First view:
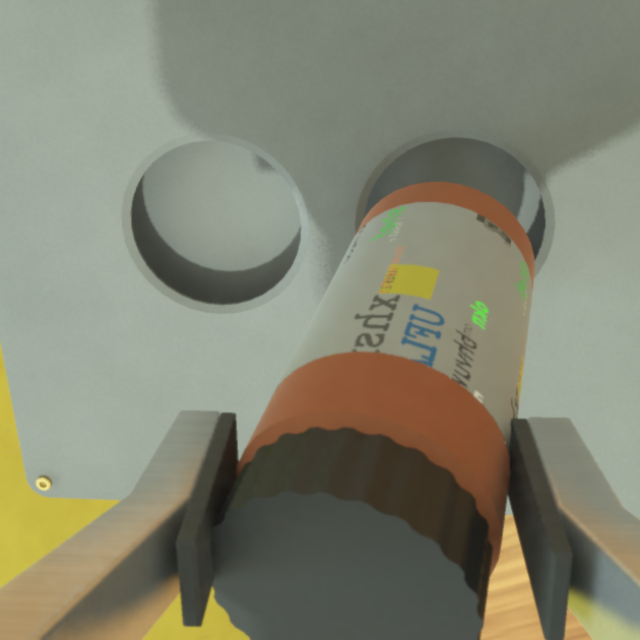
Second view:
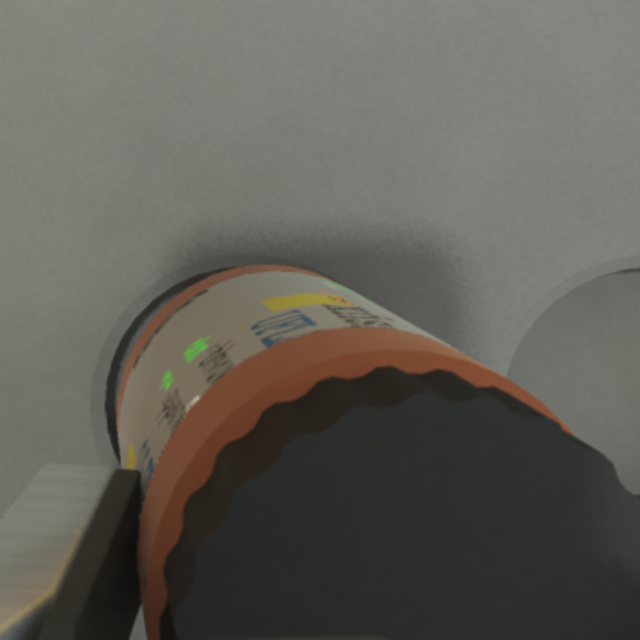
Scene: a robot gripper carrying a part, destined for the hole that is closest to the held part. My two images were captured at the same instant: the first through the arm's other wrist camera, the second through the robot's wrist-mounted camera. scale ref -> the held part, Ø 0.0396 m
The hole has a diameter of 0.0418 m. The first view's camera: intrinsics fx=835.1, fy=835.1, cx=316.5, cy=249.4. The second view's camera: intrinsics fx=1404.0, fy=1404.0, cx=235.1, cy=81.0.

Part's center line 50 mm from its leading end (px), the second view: (331, 509)

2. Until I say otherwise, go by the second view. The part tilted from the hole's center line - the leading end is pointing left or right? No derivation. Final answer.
Left
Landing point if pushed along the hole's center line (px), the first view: (441, 242)
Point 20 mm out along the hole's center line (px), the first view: (457, 258)

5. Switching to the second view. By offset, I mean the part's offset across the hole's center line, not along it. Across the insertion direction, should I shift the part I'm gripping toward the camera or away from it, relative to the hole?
I should shift it away from the camera.

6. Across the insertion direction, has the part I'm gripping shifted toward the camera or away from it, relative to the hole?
It has shifted toward the camera.
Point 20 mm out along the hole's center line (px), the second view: (240, 464)
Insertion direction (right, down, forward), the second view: [0.06, -0.11, 0.99]

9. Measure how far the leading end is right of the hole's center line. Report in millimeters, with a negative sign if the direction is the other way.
2.0

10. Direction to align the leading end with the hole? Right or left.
Left
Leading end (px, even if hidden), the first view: (443, 259)
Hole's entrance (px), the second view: (248, 410)
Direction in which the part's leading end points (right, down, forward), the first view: [0.28, -0.48, 0.83]
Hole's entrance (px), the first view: (453, 226)
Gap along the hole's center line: 11.0 mm
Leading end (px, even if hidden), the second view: (263, 410)
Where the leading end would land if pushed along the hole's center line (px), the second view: (267, 384)
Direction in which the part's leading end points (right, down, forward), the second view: [-0.11, 0.04, 0.99]

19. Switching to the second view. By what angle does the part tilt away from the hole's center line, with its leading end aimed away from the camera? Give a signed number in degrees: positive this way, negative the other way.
10

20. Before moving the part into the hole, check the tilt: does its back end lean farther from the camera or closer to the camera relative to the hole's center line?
Closer
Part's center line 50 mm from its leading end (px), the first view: (398, 402)
